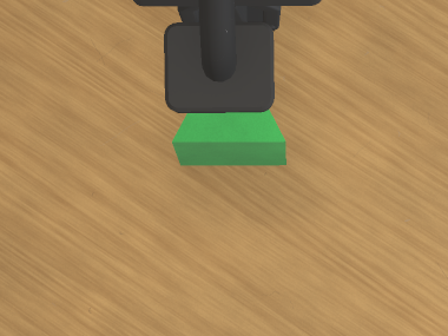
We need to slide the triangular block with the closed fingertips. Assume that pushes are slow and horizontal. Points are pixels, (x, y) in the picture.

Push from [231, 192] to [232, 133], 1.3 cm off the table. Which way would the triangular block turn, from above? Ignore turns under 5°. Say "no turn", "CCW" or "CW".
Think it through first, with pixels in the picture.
In the picture, it goes mostly up.
The center of mass is at [231, 118]. Projected to the push's height, it's at [232, 123].
The push's line passes through the center of mass.
Pushing up, through the center of mass, slides it with almost no turn.
Answer: no turn
